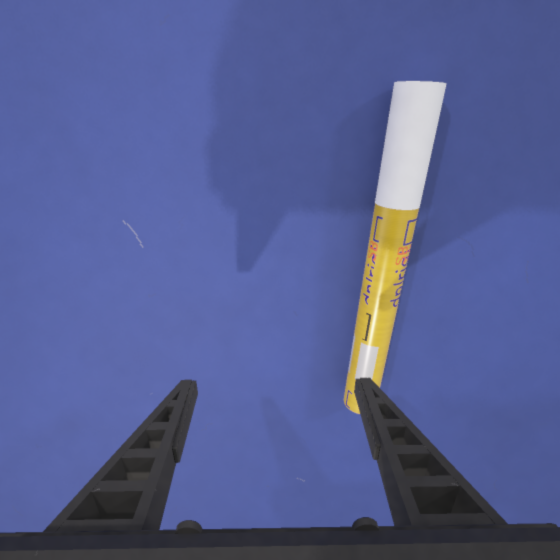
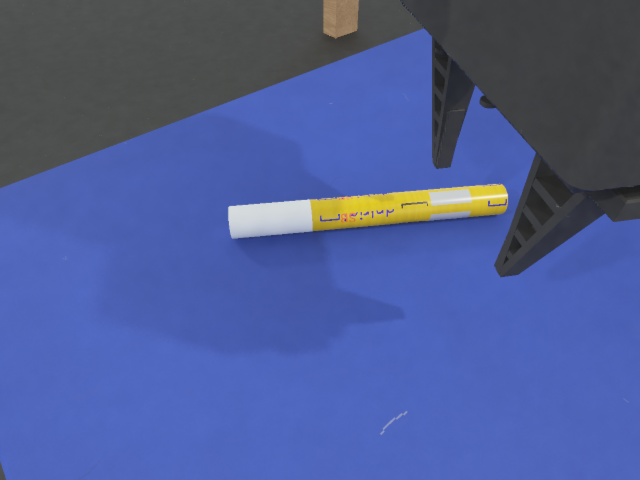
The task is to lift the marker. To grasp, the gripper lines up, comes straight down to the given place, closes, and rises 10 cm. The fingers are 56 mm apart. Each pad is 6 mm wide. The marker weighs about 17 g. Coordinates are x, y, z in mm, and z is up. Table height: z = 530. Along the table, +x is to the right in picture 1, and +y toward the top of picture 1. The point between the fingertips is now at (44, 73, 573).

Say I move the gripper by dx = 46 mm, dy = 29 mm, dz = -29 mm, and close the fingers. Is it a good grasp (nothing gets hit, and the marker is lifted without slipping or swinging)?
No.
